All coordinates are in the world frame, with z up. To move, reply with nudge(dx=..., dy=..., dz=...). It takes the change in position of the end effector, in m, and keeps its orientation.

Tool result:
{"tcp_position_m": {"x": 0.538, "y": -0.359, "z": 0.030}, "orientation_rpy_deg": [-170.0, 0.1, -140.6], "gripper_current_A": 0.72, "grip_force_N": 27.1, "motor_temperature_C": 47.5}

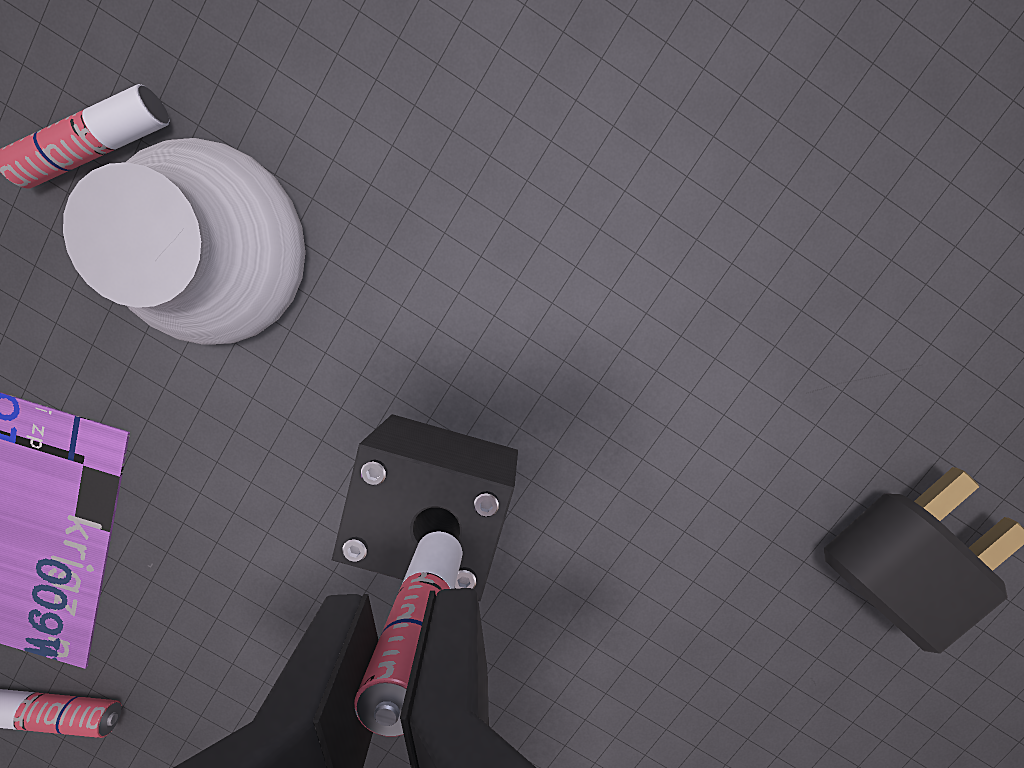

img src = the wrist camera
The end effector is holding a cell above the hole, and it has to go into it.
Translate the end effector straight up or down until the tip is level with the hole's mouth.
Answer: nudge(dx=0.000, dy=0.000, dz=-0.010)
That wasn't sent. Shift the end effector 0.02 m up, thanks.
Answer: nudge(dx=0.000, dy=0.000, dz=0.020)
